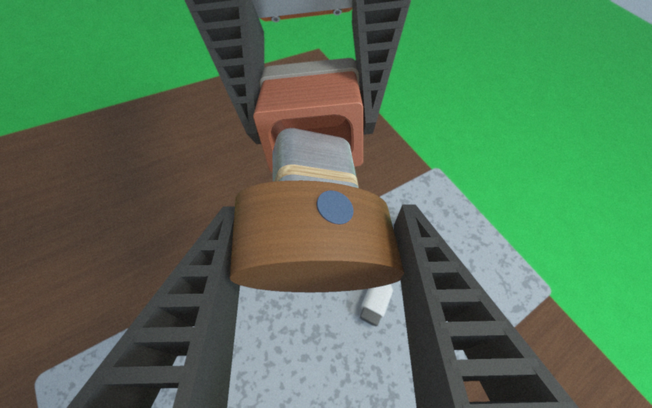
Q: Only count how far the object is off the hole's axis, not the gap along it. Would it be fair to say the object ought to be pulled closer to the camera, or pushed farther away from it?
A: pushed
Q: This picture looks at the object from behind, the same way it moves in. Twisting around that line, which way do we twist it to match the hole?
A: Counterclockwise.
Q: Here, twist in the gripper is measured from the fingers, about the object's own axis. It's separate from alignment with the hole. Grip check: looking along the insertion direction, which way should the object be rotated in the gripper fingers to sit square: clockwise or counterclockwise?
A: Counterclockwise
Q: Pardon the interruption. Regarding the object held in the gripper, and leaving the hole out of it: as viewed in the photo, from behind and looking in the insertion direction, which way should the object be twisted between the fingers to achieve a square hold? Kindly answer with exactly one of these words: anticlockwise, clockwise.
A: anticlockwise
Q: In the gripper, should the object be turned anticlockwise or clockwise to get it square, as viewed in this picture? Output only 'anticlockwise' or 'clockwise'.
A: anticlockwise
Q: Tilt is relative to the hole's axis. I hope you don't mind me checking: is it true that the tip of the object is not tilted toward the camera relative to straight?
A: No
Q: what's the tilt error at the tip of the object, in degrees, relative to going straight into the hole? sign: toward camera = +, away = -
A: +10°
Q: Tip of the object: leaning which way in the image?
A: Left
